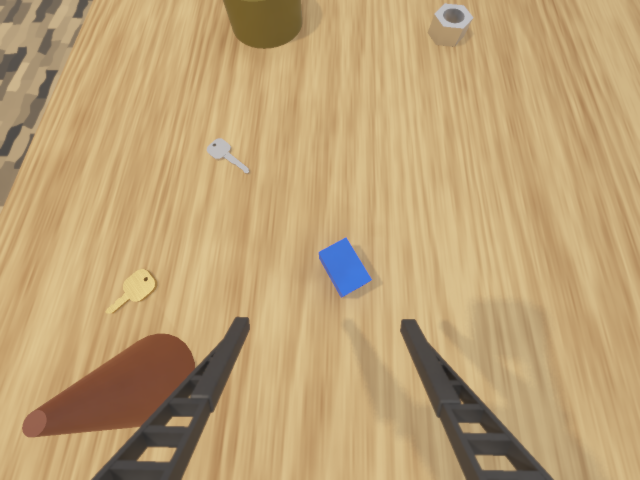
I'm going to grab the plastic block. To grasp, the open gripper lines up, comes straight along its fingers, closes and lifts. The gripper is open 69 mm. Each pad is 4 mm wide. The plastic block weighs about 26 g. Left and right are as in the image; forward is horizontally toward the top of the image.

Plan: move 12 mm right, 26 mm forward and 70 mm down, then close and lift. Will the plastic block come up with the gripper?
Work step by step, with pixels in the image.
Open fingertips: (295, 283) and (386, 283)
Their height above the table: 34 mm
Way in: clear.
Between the pads: nothing. They close 7 mm short of it.
Answer: No.

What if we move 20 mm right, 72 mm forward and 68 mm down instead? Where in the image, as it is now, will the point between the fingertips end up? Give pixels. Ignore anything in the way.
(349, 226)

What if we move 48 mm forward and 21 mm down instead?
(324, 237)
